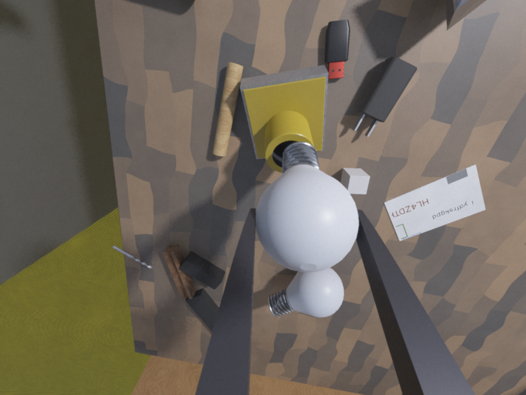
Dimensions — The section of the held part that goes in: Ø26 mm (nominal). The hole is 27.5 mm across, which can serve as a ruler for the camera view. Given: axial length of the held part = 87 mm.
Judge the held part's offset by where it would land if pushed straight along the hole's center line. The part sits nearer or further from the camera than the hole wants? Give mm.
Nearer, 4.2 mm.
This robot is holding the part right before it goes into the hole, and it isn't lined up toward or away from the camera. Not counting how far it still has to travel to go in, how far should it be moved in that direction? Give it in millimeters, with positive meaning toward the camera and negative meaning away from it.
-4.2 mm
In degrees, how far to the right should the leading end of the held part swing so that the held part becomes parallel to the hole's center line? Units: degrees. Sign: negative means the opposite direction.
-3
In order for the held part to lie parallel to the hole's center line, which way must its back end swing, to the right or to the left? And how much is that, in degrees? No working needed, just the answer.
3° right
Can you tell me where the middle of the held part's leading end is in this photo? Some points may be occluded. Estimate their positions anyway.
(299, 155)
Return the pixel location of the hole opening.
(289, 155)
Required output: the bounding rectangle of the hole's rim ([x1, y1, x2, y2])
[272, 140, 307, 168]
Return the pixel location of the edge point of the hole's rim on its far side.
(291, 168)
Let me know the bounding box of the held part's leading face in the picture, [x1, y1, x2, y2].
[283, 141, 315, 167]
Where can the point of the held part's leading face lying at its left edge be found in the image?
(283, 157)
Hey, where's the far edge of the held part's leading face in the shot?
(300, 167)
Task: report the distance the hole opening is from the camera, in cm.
17.6 cm
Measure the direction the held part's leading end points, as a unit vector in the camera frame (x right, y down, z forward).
[0.06, -0.74, 0.67]
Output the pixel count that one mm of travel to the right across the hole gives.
1.3
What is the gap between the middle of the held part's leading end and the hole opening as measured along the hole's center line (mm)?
7.3
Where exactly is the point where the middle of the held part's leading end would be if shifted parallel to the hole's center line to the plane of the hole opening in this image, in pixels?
(298, 149)
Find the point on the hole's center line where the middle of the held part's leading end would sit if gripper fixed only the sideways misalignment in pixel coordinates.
(290, 161)
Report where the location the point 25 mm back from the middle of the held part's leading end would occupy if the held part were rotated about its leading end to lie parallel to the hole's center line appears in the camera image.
(303, 178)
